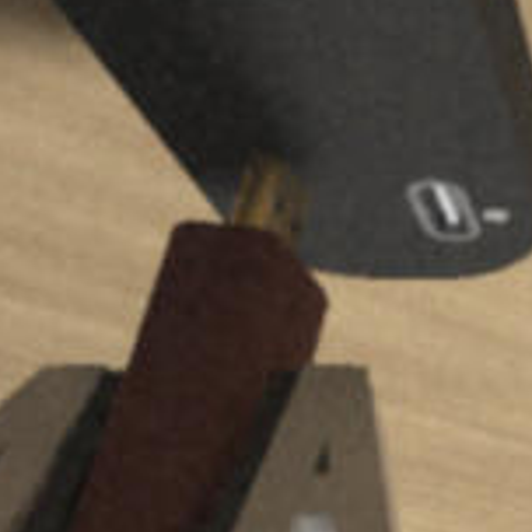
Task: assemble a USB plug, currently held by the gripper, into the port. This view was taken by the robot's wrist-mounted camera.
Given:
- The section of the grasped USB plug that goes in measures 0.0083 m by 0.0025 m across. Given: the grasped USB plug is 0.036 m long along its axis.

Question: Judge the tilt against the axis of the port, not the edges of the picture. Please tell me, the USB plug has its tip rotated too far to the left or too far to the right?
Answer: Too far to the right.
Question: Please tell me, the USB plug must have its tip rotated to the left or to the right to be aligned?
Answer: To the left.
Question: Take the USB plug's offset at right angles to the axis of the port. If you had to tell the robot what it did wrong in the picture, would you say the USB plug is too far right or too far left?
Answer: I'd say it's too far left.
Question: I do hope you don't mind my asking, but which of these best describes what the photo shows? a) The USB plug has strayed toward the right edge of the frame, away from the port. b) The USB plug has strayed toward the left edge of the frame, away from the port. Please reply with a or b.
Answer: b
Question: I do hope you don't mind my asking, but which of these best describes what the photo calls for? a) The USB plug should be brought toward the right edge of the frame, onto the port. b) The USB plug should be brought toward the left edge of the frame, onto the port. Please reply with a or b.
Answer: a
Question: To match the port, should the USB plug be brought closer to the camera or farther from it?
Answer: Farther
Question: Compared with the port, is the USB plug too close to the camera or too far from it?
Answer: Too close
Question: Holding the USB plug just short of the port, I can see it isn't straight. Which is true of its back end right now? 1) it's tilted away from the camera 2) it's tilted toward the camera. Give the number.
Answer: 1
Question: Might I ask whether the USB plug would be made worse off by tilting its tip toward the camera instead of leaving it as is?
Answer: Yes
